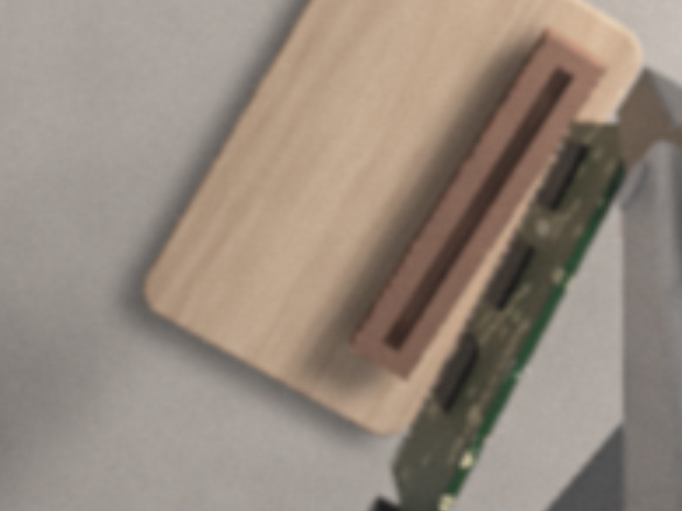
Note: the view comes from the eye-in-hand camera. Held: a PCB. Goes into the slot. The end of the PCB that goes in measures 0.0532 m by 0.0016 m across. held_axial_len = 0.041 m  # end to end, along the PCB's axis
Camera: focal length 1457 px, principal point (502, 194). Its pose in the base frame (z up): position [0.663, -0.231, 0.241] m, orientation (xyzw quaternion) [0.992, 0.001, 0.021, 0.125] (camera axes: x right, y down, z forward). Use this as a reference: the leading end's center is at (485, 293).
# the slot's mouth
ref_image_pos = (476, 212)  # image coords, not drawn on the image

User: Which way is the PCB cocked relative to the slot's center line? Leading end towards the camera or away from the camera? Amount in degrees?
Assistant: Away, 10°
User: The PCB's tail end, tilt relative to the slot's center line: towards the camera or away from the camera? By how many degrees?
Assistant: Towards, 10°
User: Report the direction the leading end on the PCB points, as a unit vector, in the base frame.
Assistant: [-0.09, -0.18, -0.98]
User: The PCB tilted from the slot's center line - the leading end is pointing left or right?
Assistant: Left
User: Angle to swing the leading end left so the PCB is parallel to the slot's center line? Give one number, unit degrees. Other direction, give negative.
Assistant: -6
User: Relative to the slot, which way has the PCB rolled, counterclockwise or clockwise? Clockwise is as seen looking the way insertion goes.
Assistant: Counterclockwise
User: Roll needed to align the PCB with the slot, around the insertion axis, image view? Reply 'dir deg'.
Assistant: cw 3
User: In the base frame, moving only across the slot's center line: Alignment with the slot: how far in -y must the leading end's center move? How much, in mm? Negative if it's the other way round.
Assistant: -1
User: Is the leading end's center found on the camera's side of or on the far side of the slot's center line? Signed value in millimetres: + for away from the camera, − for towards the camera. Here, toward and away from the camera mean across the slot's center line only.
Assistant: 1
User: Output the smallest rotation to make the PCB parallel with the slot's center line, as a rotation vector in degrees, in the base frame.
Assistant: [11, -5, 0]
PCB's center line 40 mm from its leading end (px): (530, 341)
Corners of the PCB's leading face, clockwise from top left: (569, 123), (579, 129), (401, 463), (391, 457)
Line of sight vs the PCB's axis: 10°
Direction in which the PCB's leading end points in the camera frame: [-0.14, -0.07, 0.99]
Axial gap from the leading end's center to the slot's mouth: 41 mm
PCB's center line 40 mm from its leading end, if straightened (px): (496, 406)
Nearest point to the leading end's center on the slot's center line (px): (483, 289)
